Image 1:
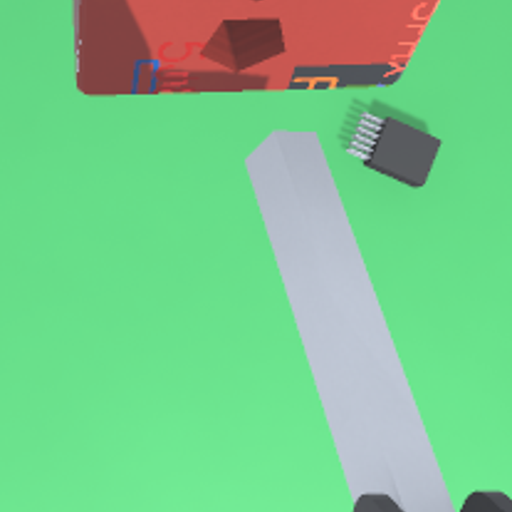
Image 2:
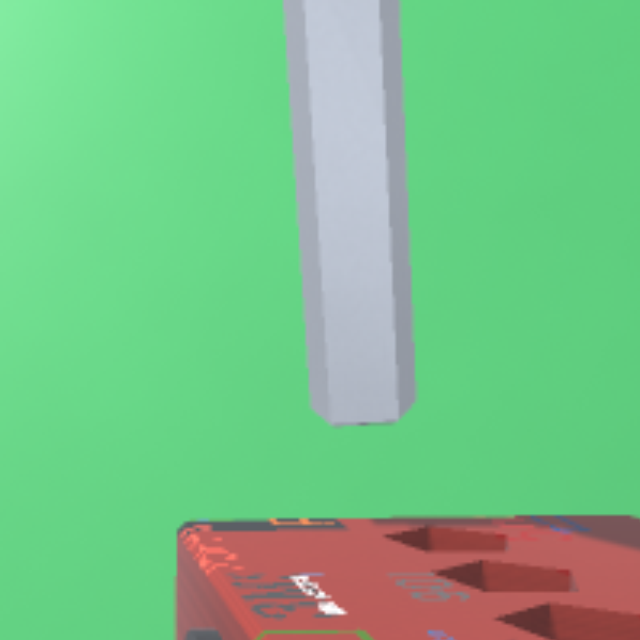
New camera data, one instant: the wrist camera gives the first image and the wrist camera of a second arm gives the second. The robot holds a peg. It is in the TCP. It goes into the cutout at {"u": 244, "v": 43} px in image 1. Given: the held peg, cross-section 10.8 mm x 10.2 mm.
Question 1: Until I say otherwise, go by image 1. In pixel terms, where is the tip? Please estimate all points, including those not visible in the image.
[281, 151]
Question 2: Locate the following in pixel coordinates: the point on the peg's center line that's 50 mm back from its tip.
[386, 456]
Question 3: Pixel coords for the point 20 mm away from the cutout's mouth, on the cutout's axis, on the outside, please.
[258, 166]
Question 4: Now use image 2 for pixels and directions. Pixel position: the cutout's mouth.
[450, 539]
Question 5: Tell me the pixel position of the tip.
[363, 412]
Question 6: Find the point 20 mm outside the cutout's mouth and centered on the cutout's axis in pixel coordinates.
[458, 337]
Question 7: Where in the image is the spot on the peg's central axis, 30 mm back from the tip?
[347, 121]
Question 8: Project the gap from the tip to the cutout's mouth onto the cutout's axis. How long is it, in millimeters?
12 mm
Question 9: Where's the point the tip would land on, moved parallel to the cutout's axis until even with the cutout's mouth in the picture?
[360, 520]
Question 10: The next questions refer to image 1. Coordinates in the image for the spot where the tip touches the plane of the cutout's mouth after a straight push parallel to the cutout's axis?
[273, 85]
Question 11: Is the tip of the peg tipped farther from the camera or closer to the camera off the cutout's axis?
farther
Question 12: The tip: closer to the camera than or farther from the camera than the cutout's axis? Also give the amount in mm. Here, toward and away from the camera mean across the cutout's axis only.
farther, 11 mm
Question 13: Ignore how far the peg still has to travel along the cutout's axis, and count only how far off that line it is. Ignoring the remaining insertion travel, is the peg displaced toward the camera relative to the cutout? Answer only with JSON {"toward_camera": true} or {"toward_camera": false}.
{"toward_camera": false}
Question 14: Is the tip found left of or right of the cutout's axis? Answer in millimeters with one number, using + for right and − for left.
3
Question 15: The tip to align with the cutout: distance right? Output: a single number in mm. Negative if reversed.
-3
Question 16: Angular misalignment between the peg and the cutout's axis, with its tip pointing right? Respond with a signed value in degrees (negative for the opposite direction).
-9
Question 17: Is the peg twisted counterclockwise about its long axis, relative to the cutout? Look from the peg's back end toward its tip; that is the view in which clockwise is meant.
no
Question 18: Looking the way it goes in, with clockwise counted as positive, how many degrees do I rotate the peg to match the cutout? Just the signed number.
-14
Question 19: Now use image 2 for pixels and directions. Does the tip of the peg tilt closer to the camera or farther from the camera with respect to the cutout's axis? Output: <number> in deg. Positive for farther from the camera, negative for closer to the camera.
11
